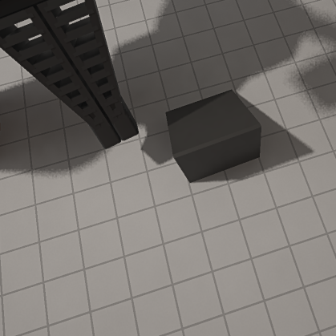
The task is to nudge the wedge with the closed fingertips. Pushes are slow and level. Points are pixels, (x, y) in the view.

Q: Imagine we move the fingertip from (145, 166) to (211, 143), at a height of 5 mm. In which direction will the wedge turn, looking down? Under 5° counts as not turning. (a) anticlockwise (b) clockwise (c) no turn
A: c
